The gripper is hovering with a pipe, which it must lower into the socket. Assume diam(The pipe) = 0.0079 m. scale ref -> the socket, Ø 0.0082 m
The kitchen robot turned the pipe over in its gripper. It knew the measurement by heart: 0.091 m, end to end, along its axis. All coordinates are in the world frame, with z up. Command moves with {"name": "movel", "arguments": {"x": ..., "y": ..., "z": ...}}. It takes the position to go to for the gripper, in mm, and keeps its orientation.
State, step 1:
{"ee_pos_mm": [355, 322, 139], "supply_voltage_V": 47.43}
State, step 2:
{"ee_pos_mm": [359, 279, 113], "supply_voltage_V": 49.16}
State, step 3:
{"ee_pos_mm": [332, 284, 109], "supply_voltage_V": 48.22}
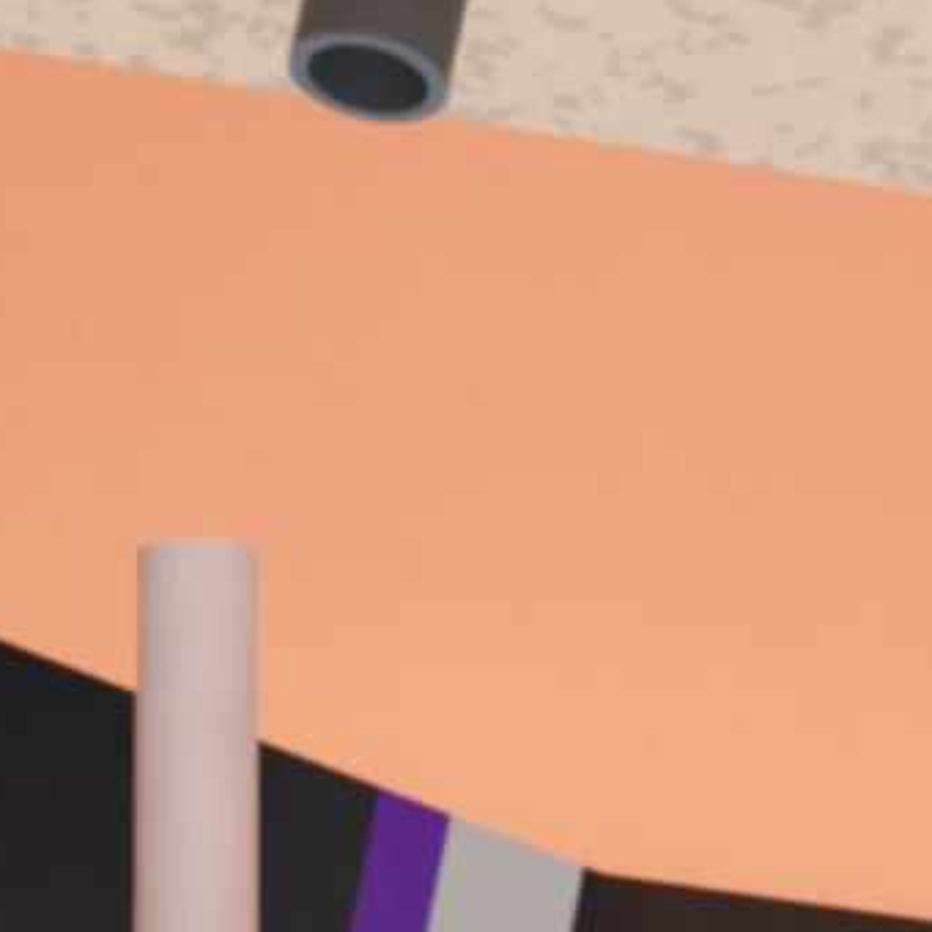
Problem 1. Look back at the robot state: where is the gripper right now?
[332, 284, 109]

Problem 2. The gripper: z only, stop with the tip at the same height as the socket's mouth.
{"name": "movel", "arguments": {"x": 332, "y": 284, "z": 77}}

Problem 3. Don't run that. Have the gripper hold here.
{"name": "movel", "arguments": {"x": 332, "y": 284, "z": 109}}
